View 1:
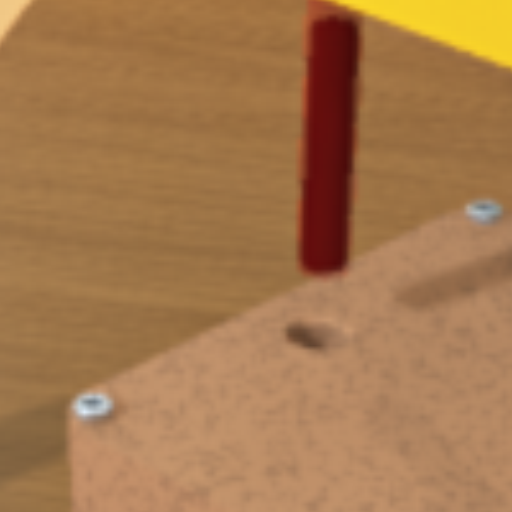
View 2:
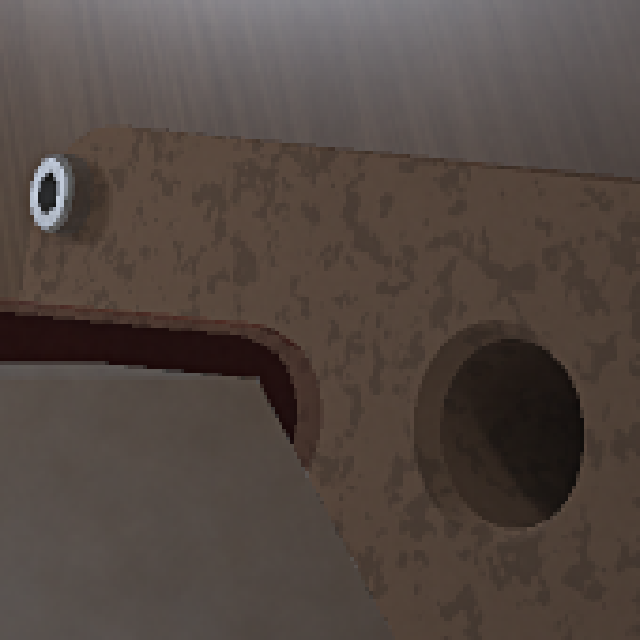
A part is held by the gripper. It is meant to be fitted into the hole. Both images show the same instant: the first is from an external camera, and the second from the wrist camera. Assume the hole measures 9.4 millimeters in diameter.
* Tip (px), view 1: (323, 269)
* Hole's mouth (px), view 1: (318, 333)
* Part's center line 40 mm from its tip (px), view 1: (334, 27)
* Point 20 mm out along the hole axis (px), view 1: (324, 218)
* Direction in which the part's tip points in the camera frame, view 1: [-0.01, 0.84, 0.54]
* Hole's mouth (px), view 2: (493, 431)
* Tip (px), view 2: (269, 413)
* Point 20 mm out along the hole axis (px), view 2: (96, 392)
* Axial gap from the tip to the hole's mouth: 11 mm
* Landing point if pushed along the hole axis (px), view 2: (494, 435)
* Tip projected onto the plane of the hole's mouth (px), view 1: (320, 333)
